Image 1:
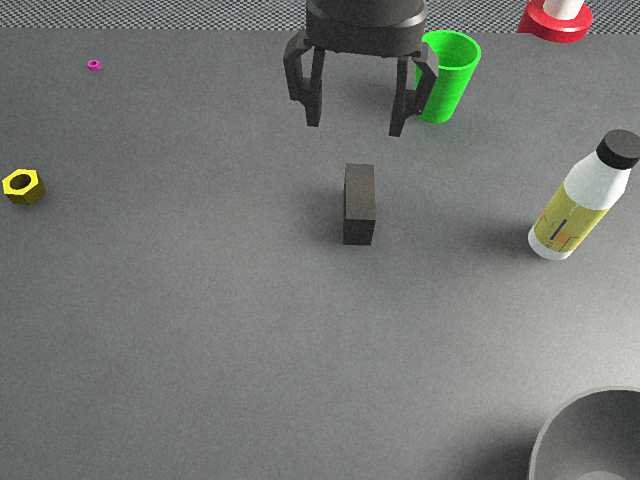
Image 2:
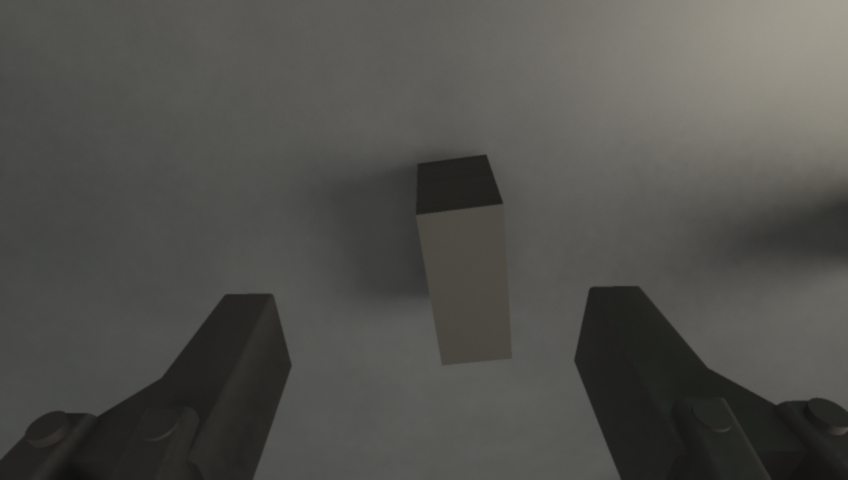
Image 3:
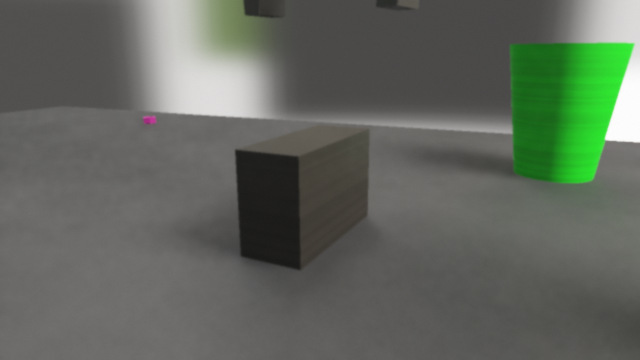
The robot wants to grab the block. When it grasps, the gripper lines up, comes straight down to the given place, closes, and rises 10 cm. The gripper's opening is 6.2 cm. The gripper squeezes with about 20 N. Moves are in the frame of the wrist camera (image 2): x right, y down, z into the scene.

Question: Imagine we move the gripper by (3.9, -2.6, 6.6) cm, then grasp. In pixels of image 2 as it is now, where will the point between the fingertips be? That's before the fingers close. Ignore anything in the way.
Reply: (538, 218)

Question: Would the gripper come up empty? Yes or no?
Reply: Yes
